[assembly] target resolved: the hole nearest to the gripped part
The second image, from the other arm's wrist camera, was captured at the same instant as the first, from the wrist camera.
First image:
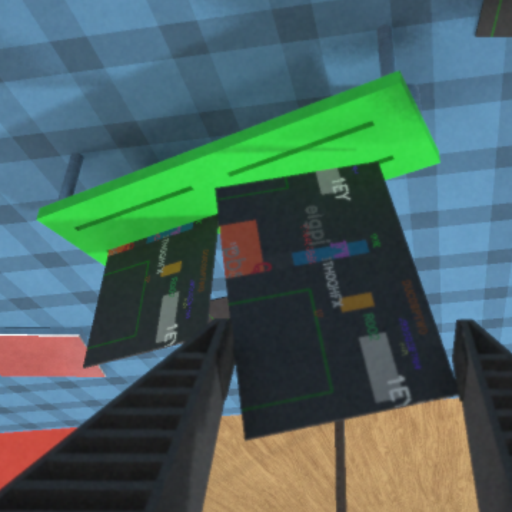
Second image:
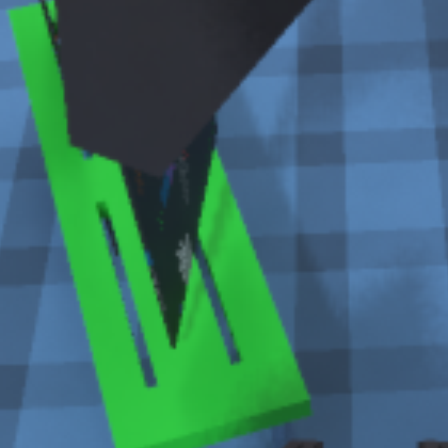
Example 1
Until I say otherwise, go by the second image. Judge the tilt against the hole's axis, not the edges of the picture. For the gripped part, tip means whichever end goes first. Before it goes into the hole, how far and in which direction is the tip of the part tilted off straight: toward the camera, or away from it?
12° away from the camera

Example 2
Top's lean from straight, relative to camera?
12° toward the camera.

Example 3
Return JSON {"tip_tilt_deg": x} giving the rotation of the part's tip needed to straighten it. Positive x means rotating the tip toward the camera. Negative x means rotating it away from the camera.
{"tip_tilt_deg": 12}

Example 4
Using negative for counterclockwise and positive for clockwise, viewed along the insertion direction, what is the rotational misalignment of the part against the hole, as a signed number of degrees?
+24°

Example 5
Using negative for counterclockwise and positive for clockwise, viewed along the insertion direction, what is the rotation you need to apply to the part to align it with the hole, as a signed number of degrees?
-24°

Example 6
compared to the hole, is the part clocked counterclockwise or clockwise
clockwise
